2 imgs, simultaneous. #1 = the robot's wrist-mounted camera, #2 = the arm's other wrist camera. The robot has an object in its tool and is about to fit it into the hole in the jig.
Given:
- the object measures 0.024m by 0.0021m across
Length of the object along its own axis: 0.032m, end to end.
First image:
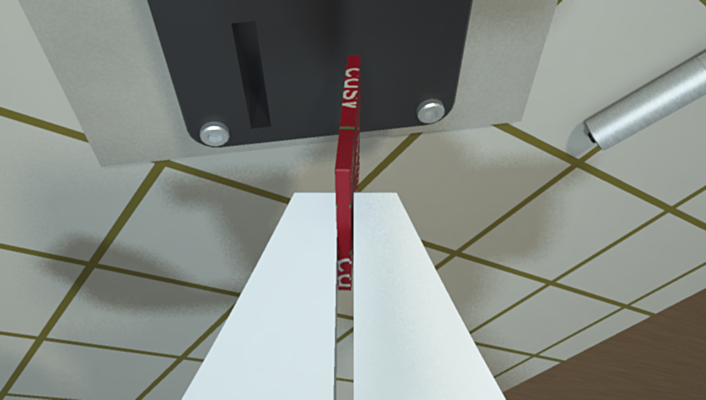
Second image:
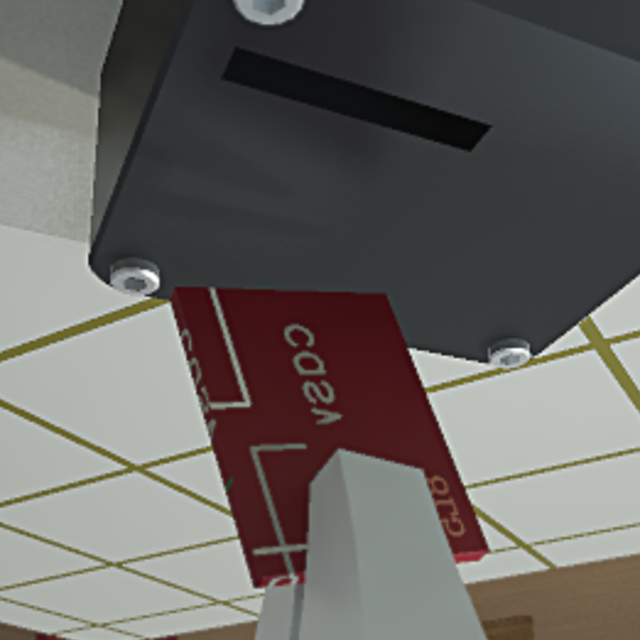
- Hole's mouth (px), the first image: [253, 79]
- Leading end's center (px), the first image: [354, 114]
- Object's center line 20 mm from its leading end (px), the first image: [348, 183]
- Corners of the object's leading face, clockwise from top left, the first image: [347, 54], [360, 54], [359, 166], [348, 166]
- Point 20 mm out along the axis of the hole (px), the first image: [258, 158]
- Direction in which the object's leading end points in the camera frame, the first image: [0.05, -0.65, 0.76]
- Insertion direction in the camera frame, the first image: [-0.15, -0.79, 0.60]
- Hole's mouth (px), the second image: [361, 103]
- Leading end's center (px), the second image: [282, 295]
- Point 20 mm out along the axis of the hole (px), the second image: [370, 287]
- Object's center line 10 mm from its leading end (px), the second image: [309, 373]
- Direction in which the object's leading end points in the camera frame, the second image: [-0.30, -0.86, 0.42]
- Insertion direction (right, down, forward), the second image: [-0.04, -0.93, 0.36]
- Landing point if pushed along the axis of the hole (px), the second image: [281, 208]
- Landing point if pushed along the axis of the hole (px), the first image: [346, 75]
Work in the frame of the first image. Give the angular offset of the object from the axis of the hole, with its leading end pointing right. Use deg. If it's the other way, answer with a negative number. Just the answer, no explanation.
10
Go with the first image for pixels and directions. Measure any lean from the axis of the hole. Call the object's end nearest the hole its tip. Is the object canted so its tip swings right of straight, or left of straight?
Right
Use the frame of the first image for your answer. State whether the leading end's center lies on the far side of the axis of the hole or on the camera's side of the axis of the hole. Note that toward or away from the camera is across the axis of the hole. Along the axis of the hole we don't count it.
Far side
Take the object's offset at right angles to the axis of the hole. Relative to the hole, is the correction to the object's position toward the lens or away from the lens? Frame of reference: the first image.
Toward the lens
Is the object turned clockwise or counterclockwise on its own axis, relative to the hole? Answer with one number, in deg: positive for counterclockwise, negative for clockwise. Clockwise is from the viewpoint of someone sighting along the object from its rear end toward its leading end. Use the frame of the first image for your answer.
-1
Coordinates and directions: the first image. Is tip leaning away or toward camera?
away
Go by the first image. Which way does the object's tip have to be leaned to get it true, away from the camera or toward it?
Toward
